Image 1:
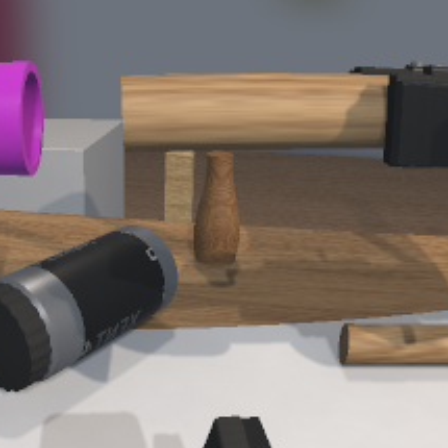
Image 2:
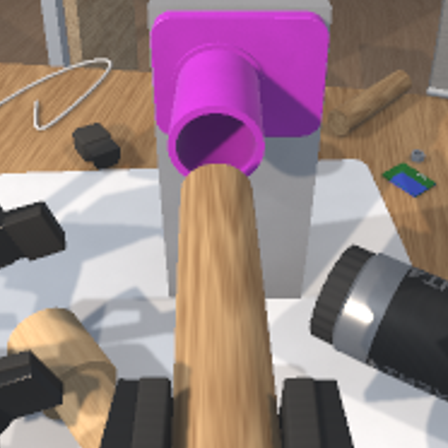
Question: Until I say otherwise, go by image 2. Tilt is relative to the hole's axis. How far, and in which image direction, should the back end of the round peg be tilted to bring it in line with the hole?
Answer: 2° to the left
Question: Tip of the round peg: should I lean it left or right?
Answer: Right.
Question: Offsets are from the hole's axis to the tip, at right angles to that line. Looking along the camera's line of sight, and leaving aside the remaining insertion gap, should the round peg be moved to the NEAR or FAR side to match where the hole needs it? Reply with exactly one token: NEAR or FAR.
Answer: FAR
